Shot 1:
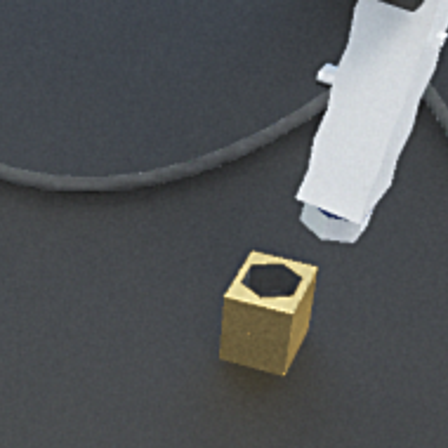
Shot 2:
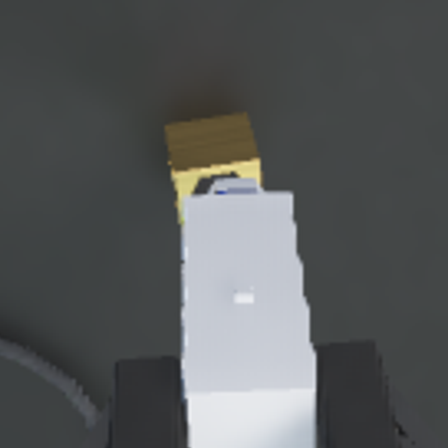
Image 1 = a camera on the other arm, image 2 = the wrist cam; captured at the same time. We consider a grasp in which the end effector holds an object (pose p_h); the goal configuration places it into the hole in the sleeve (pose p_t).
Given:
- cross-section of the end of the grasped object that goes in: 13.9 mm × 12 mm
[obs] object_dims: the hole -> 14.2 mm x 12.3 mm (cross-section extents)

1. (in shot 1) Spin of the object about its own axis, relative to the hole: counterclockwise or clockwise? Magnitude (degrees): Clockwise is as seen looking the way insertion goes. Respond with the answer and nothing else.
clockwise, 5 degrees
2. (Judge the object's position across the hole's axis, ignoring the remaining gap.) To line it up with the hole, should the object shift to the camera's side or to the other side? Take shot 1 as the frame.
the other side
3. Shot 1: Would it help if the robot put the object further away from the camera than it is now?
Yes
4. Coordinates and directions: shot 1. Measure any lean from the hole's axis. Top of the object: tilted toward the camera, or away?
Away
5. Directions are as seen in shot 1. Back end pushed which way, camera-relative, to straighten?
Toward the camera.
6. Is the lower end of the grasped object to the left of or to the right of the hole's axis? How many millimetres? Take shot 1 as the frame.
right, 10.9 mm
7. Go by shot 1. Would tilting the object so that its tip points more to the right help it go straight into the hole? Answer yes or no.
yes
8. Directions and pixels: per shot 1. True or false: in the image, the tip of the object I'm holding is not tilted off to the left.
False
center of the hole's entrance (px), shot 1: [271, 280]
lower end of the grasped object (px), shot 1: [332, 224]
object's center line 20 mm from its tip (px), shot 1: [364, 131]
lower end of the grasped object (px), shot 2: [236, 205]
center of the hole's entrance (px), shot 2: [220, 198]
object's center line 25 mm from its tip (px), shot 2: [241, 281]
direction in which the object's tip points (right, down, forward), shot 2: [-0.07, -0.46, 0.89]
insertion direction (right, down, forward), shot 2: [-0.18, -0.56, 0.81]
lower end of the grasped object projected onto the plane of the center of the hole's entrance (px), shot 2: [222, 150]
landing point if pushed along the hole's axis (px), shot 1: [320, 297]
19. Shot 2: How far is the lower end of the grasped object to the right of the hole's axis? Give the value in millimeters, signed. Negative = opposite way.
2.6
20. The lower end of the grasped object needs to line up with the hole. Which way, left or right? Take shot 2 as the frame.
left
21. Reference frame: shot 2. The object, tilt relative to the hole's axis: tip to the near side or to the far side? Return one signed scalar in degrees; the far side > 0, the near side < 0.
8
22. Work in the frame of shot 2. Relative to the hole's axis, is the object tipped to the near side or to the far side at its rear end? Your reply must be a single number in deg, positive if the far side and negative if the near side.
-8
